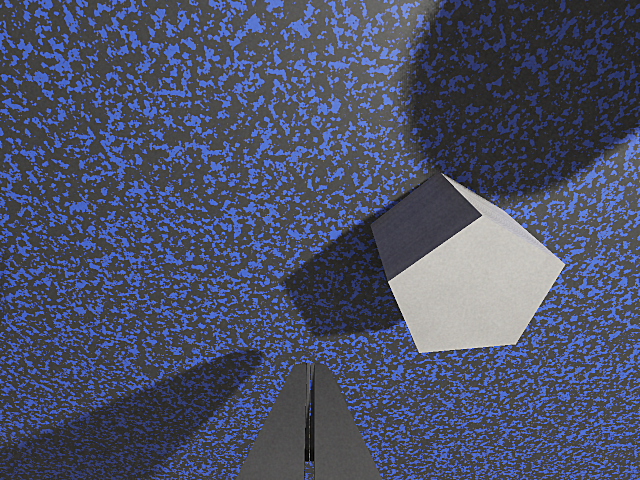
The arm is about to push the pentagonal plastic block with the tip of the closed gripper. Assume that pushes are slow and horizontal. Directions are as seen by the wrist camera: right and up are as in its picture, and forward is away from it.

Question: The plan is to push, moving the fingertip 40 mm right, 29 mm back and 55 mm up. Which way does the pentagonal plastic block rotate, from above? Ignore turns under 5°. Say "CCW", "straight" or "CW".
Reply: CW

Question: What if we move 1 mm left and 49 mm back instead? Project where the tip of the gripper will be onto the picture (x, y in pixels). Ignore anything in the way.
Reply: (301, 434)

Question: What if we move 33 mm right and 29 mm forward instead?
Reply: (381, 347)
